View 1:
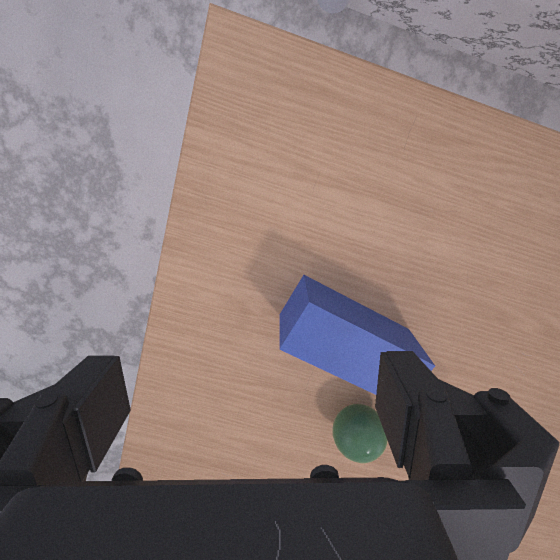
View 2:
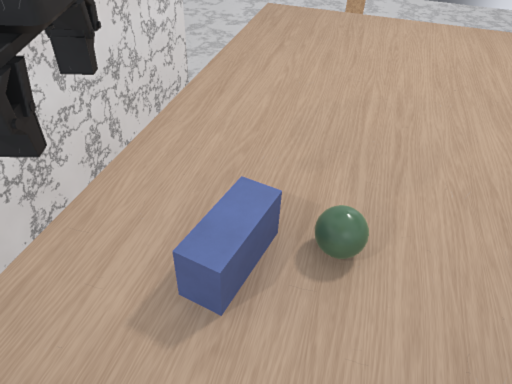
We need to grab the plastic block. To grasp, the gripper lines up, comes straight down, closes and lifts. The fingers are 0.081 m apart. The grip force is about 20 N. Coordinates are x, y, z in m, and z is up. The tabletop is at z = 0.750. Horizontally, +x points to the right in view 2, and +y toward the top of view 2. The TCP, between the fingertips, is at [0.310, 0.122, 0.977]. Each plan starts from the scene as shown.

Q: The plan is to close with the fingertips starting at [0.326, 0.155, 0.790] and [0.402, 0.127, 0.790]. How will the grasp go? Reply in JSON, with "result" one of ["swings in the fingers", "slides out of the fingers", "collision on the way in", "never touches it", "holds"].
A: {"result": "slides out of the fingers"}

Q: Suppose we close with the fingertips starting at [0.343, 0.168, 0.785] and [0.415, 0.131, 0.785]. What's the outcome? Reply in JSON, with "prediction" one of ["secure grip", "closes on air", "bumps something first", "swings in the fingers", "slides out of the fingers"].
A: {"prediction": "secure grip"}

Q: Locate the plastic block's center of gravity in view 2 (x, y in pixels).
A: [232, 240]

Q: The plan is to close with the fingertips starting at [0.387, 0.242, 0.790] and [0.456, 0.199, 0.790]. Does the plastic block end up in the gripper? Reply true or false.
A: true

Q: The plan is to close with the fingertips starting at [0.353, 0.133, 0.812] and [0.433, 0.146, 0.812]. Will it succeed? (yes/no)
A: no

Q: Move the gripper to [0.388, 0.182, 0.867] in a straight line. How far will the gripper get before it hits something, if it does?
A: All the way

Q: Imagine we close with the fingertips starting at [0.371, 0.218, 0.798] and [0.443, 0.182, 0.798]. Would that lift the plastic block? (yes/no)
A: yes

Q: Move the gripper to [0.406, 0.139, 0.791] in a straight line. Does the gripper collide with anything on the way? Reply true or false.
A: true

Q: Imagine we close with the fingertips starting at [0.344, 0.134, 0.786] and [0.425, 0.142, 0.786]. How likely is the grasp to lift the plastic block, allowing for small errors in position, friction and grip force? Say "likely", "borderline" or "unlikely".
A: unlikely

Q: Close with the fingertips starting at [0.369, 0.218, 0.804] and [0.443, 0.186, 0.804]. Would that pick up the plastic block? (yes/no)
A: yes
